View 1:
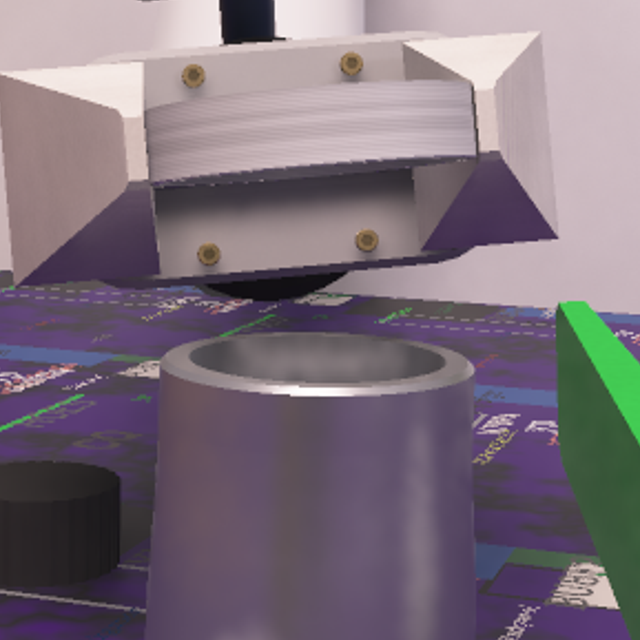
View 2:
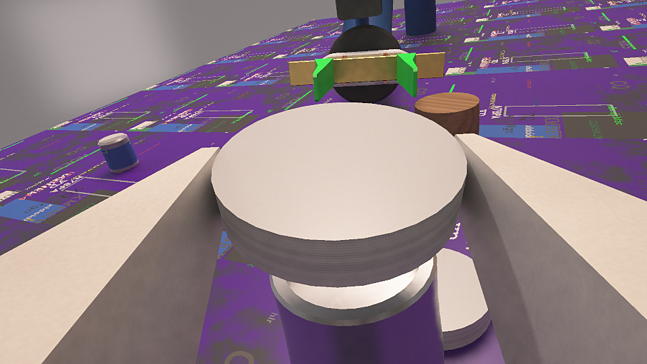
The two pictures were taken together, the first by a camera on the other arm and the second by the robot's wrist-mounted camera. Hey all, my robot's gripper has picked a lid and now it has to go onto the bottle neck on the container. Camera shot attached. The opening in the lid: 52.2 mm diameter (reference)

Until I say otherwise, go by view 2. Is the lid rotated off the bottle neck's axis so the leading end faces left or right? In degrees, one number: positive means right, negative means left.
-5

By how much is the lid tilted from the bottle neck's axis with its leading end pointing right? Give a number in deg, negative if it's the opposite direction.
-5

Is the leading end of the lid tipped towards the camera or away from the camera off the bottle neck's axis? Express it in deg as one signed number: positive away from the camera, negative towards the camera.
7

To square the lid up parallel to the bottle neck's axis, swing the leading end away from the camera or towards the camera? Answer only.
Towards

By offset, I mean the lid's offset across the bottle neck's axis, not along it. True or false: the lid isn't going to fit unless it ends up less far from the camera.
False

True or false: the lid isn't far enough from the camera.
True
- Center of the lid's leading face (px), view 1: (313, 172)
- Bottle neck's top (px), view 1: (317, 357)
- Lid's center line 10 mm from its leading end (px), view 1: (308, 113)
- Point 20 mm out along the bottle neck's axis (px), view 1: (320, 235)
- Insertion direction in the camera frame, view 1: [-0.03, 0.99, 0.10]
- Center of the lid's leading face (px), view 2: (338, 196)
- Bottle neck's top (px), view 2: (350, 256)
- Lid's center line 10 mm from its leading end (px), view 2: (336, 161)
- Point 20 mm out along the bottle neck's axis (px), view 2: (341, 201)
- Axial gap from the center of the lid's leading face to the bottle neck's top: 29.3 mm
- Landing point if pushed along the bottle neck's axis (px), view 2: (353, 286)
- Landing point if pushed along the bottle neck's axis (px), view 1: (309, 343)
